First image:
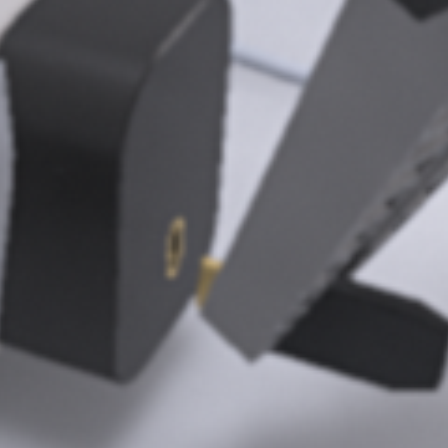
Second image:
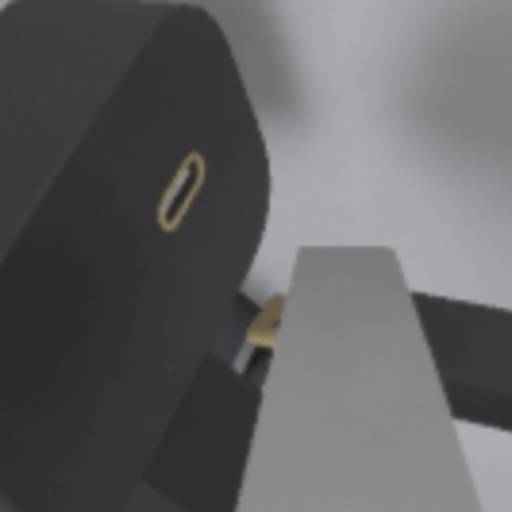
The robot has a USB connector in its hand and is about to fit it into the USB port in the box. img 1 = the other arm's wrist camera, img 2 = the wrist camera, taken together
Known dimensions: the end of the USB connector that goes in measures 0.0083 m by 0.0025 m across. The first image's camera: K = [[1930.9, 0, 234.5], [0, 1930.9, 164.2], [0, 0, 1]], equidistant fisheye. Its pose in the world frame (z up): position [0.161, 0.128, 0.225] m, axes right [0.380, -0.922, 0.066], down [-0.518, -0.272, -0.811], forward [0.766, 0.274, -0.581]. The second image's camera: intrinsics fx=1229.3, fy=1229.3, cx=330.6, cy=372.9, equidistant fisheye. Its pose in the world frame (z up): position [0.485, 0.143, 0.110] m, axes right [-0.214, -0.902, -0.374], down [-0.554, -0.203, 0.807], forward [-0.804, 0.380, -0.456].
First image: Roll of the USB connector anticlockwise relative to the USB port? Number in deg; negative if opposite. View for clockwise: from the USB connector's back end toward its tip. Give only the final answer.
-15.6
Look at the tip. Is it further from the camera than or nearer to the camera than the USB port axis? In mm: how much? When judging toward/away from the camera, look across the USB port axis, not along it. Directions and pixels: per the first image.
nearer, 14.3 mm
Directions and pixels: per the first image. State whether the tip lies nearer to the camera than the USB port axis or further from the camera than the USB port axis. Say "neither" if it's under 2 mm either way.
nearer
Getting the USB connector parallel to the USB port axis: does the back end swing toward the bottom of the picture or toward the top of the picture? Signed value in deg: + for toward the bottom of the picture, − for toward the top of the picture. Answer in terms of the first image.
0.0
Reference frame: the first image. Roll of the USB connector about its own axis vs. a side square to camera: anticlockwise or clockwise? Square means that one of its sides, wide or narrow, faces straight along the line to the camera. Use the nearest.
anticlockwise
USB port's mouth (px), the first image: [174, 248]
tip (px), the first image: [200, 281]
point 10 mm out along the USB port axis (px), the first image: [232, 266]
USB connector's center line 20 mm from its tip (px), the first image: [324, 320]
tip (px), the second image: [262, 317]
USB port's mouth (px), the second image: [181, 191]
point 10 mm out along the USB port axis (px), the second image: [256, 203]
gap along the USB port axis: 9.8 mm
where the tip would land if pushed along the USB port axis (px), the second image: [191, 302]
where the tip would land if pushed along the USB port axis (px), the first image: [141, 262]
